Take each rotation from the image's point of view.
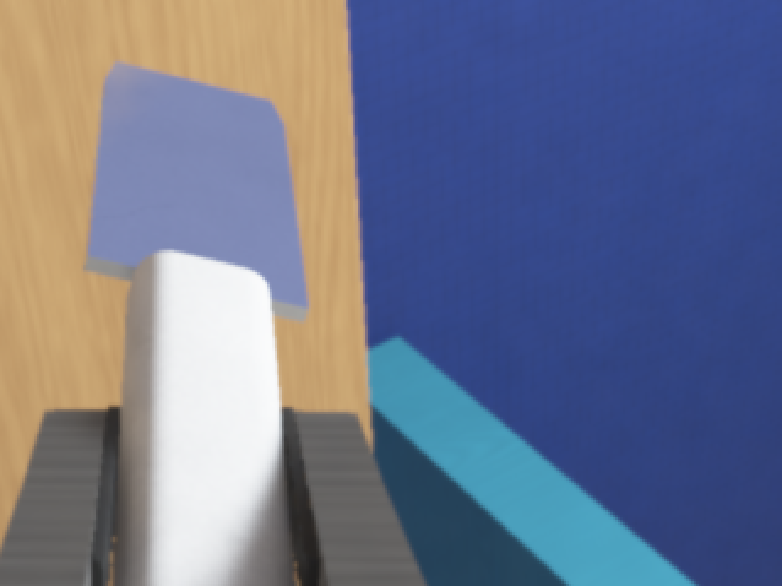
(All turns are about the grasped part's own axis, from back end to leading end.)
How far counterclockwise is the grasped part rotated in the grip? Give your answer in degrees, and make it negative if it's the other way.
-15
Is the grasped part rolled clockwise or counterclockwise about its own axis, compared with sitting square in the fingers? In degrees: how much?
15° clockwise
